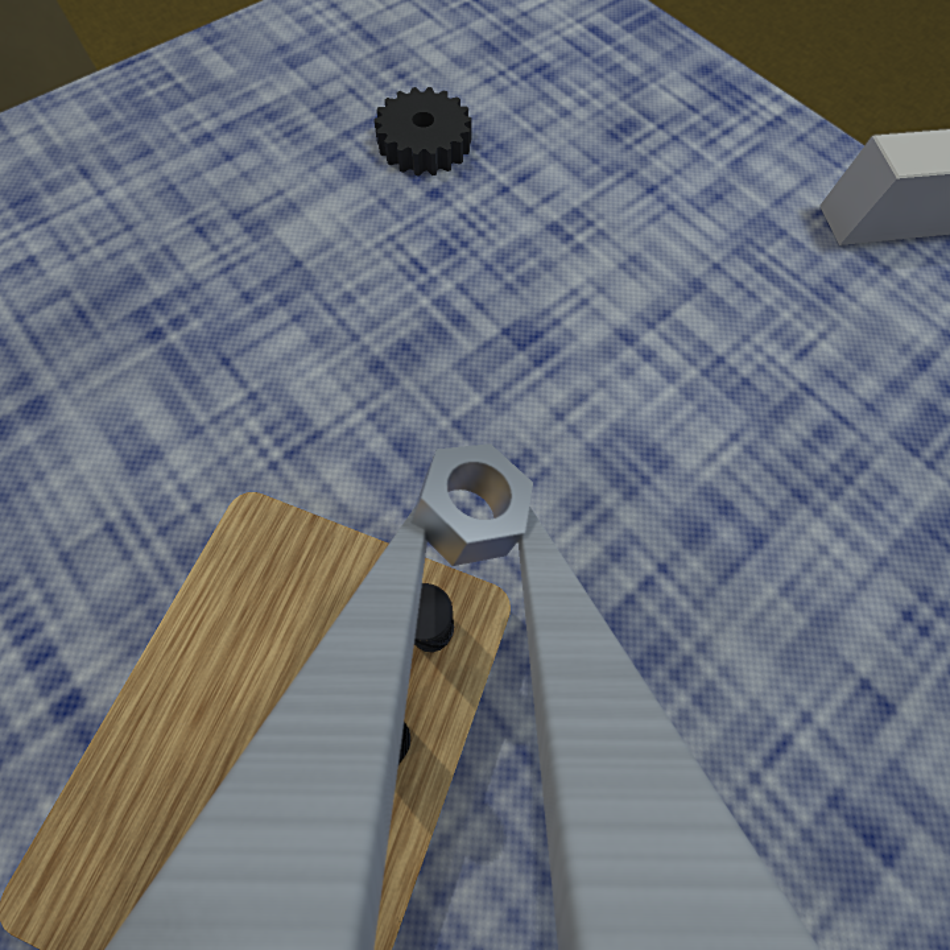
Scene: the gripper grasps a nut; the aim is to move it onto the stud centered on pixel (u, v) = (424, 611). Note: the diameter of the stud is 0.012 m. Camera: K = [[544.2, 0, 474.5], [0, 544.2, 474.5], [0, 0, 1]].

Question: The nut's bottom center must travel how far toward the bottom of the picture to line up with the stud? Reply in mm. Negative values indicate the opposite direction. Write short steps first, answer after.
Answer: Bottom at [464, 516], stud at [424, 611]
Gap along the axis ≈ 11.5 mm
Pushed straight on, it lands at [463, 532]
Its miss has a component of 79.2 px toward the top of the picture
Scale that way ≈ 4.77 px/mm
Offset = 79.2 / 4.77 = 16.6 mm
So: 16.6
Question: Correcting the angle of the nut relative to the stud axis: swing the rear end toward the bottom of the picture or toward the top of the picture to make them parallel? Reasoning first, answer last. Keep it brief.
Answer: Bottom at [464, 516]
10 mm back along its center line: [479, 490]
If it were straight, that would be at [465, 500]
The difference has a component of 10.9 px toward the top of the picture
At about 5.28 px/mm, that's 10.9 / 5.28 = 2.1 mm
Its rear end leans asin(2.1 / 10) = 12° that way, so its bottom points toward the bottom of the picture
So: down
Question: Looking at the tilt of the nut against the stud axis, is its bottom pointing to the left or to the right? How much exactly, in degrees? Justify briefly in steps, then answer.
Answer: Bottom at [464, 516]
10 mm back along its center line: [479, 490]
If it were straight, that would be at [465, 500]
The difference has a component of 14.4 px to the right
At about 5.59 px/mm, that's 14.4 / 5.59 = 2.6 mm
Its rear end leans asin(2.6 / 10) = 15° that way, so its bottom points to the left
So: 15 degrees left
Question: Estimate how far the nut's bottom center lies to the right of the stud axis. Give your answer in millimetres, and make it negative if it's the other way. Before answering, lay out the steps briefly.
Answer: Bottom at [464, 516], stud at [424, 611]
Gap along the axis ≈ 11.5 mm
Pushed straight on, it lands at [463, 532]
Its miss has a component of 38.1 px to the right
Scale that way ≈ 4.8 px/mm
Offset = 38.1 / 4.8 = 7.9 mm
So: 7.9
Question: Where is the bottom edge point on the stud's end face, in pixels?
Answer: [423, 640]
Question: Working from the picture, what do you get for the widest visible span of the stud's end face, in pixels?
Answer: 58
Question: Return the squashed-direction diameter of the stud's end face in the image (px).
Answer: 56
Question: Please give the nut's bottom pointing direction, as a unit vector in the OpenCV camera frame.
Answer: [-0.29, 0.53, 0.80]
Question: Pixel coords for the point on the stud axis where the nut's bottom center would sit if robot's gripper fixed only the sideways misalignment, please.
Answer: [420, 603]
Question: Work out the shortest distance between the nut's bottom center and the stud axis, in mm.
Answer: 18.4
